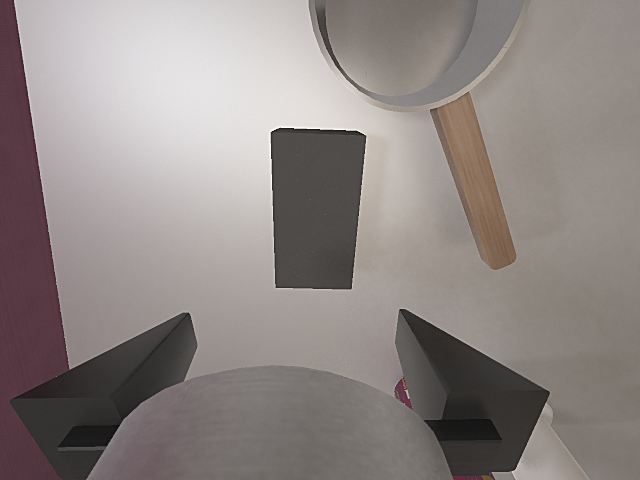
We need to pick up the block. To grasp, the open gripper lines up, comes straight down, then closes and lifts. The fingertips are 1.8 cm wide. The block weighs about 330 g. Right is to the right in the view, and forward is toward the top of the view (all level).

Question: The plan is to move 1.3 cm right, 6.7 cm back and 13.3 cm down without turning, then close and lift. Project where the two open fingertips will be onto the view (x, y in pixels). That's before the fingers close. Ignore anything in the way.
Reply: (277, 286) and (366, 284)

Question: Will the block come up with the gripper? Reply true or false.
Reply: false
